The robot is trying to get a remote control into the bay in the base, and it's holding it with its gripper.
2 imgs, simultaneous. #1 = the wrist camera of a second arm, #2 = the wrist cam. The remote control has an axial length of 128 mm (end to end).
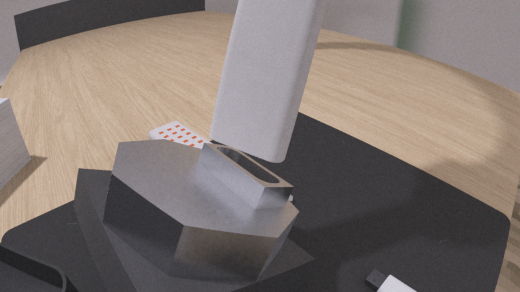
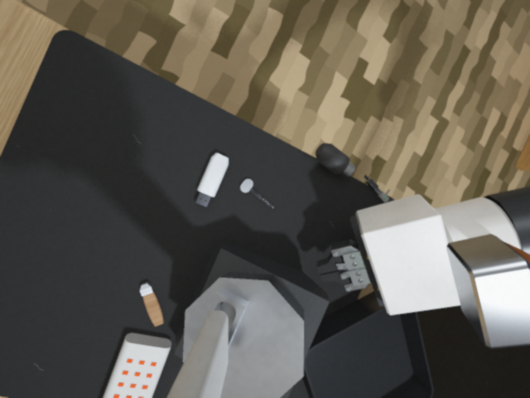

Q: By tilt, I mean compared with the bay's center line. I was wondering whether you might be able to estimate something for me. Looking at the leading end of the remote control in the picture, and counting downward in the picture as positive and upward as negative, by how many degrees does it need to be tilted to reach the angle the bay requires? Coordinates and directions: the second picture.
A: +5°
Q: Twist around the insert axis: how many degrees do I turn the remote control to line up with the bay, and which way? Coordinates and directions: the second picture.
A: 24°, clockwise
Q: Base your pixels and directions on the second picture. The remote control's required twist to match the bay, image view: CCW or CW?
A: CW
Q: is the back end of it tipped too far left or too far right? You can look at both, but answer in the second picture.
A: right
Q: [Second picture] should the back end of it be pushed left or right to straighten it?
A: left
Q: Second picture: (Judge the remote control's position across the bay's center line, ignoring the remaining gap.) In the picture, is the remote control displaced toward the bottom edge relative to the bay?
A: Yes
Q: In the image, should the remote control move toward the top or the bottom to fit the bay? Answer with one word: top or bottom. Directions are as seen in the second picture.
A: top
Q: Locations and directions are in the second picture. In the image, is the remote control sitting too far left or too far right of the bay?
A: Right
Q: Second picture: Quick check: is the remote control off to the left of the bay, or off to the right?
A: It's off to the right.
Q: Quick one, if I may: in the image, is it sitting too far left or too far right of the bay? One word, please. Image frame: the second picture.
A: right
